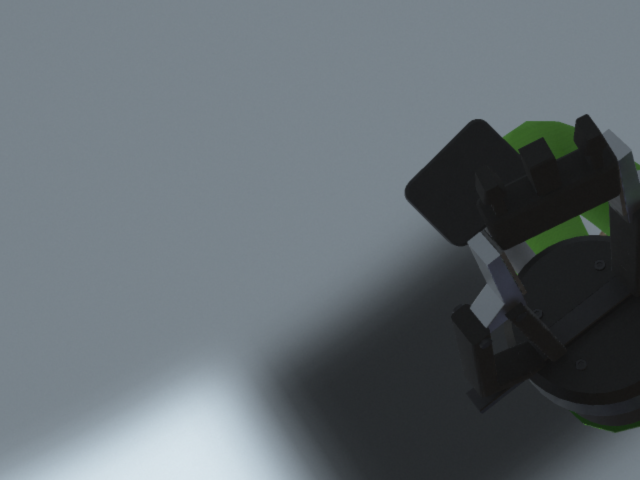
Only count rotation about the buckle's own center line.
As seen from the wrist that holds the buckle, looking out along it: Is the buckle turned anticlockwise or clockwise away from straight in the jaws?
Anticlockwise

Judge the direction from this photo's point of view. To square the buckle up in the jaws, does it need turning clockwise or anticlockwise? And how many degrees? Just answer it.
Anticlockwise, 13 degrees
